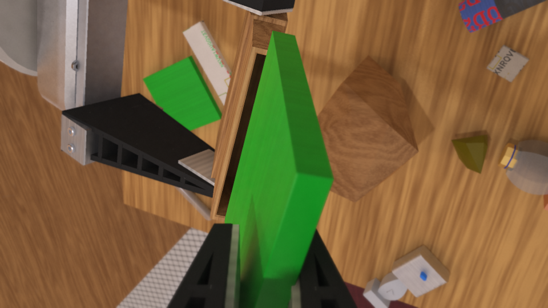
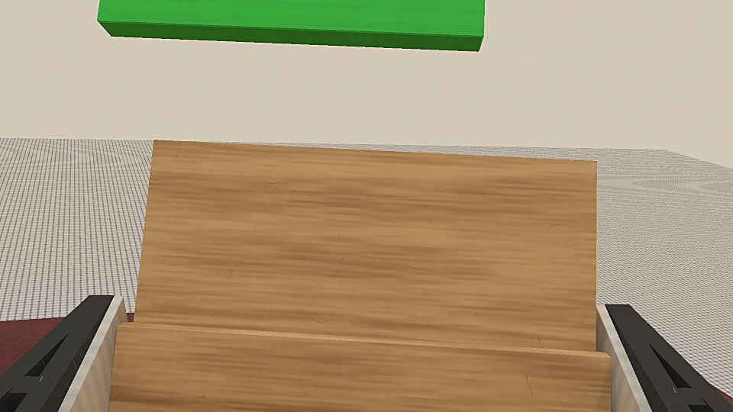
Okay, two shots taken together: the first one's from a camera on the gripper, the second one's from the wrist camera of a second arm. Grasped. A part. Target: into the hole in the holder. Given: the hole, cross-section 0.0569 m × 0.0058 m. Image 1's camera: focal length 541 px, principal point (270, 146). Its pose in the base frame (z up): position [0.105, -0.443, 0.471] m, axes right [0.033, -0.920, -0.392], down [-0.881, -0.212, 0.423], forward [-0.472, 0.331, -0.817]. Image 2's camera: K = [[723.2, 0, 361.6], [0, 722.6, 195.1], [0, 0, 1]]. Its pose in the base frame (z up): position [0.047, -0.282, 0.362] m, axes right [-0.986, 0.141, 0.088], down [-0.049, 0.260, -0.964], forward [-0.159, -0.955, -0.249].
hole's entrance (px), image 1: (244, 143)
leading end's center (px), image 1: (256, 135)
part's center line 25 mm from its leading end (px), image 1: (259, 191)
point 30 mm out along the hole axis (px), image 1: (240, 203)
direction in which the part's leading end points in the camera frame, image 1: [-0.05, -0.51, 0.86]
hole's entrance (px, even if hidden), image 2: (372, 157)
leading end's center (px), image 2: (290, 37)
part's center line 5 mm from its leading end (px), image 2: (292, 6)
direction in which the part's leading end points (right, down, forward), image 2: [-0.06, 0.98, -0.20]
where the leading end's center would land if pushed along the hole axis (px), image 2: (280, 154)
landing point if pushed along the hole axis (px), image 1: (257, 105)
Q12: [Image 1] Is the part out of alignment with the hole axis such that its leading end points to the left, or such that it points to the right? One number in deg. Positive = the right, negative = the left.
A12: -2
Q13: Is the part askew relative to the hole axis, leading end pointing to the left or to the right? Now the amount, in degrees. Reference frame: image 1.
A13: 2° left
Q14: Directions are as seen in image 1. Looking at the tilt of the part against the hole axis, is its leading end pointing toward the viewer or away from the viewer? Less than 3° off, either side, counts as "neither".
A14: neither
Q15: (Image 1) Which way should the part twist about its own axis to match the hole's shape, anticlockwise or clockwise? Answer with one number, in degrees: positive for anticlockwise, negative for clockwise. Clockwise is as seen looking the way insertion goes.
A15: 0
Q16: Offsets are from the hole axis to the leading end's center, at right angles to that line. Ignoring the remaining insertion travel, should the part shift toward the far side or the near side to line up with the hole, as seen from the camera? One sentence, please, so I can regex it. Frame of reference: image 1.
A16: It should shift toward the far side.
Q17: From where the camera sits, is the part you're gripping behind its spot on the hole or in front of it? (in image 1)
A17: In front
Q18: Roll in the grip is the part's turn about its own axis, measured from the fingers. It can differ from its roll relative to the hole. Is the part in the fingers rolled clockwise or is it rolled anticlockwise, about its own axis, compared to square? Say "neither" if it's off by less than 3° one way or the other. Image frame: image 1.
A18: clockwise
